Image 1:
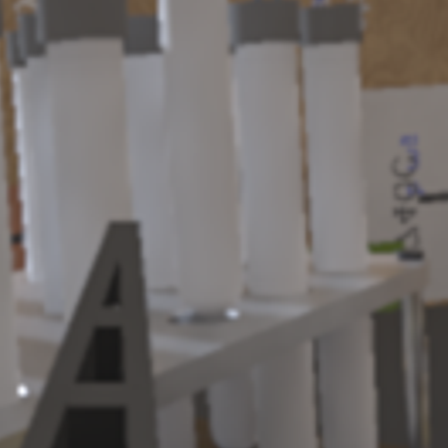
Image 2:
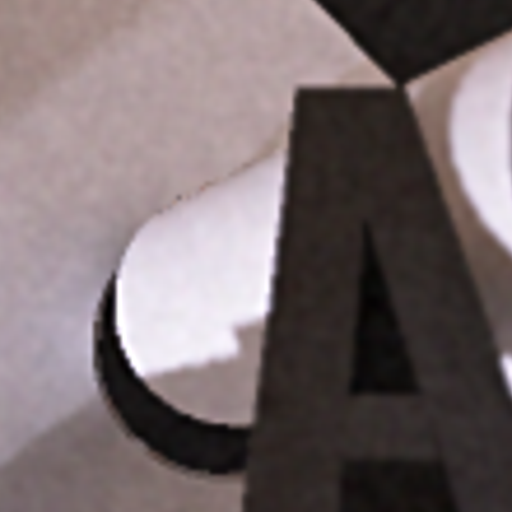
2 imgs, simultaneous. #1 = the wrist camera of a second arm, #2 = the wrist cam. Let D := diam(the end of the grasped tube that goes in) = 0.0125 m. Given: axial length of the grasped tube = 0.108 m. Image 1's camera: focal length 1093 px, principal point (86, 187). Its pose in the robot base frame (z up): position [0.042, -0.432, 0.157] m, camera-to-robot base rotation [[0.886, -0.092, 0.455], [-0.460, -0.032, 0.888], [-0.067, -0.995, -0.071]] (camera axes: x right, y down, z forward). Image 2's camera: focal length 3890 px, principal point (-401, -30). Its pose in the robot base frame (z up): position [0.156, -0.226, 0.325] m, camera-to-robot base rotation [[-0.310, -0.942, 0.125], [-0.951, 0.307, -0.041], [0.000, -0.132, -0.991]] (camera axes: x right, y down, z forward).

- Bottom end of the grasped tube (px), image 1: (211, 314)
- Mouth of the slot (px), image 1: (201, 317)
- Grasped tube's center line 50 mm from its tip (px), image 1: (195, 49)
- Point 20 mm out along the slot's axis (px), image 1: (195, 211)
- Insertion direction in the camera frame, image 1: [0.07, 1.00, 0.07]
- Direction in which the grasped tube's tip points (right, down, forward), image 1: [0.07, 1.00, 0.07]
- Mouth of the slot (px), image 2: (225, 347)
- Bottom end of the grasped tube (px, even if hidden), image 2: (216, 309)
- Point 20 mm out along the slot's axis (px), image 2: (291, 333)
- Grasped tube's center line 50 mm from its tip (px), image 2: (409, 254)
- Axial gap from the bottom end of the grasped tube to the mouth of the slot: 0.2 mm
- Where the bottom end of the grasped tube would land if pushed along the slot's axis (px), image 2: (216, 310)
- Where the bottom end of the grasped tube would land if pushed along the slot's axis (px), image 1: (211, 315)
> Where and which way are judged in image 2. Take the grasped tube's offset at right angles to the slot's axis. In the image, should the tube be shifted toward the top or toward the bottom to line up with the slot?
Toward the bottom
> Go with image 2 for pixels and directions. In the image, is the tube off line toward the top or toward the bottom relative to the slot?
Toward the top
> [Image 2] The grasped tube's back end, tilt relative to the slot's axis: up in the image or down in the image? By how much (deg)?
0.0°
